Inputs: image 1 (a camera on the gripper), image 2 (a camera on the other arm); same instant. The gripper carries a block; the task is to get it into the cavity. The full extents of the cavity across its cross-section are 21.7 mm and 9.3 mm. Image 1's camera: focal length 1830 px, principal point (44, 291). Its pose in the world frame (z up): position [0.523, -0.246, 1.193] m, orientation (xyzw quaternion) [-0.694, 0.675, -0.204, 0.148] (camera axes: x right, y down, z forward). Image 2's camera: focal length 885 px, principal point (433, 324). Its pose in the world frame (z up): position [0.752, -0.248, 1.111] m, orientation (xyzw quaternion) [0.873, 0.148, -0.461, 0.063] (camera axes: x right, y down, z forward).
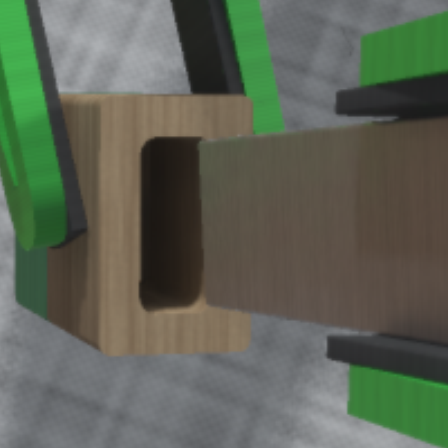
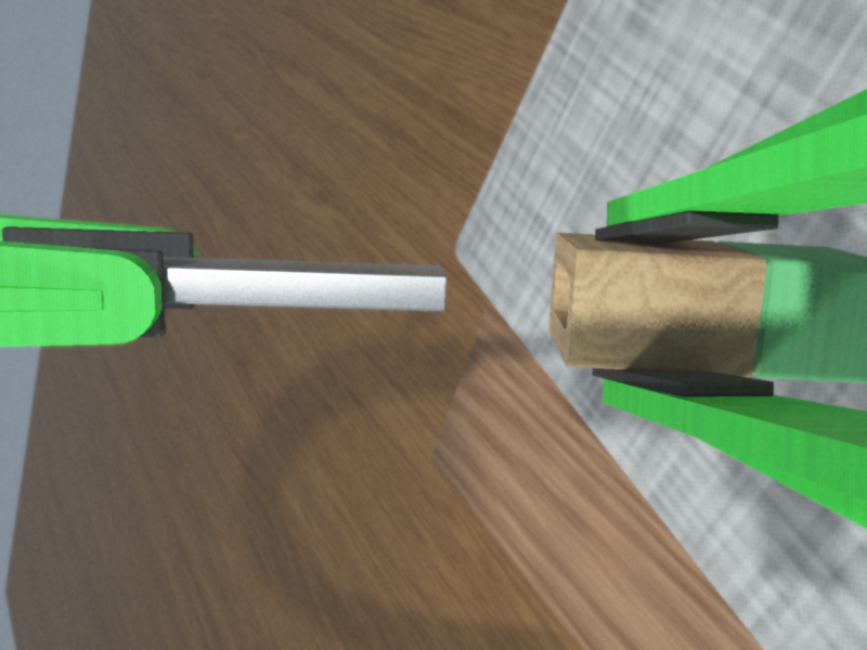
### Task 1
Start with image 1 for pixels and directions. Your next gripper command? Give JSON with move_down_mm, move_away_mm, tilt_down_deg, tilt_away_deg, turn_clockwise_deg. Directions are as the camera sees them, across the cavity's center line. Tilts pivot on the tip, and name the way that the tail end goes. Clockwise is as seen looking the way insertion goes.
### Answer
{"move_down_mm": 1.8, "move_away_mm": 0.8, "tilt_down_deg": 4, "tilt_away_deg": 0, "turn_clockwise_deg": 2}
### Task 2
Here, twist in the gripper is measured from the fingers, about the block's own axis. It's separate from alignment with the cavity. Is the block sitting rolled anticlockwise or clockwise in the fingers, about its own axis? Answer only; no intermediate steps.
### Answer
Anticlockwise
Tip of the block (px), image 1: (228, 222)
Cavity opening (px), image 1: (176, 225)
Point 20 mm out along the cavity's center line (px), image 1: (227, 239)
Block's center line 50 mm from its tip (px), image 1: (420, 227)
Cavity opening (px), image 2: (561, 294)
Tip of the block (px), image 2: (442, 287)
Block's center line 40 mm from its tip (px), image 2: (213, 280)
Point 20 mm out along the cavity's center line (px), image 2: (448, 287)
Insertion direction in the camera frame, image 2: [1.00, 0.06, -0.02]
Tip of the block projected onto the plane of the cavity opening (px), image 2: (562, 294)
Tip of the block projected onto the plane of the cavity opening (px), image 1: (174, 209)
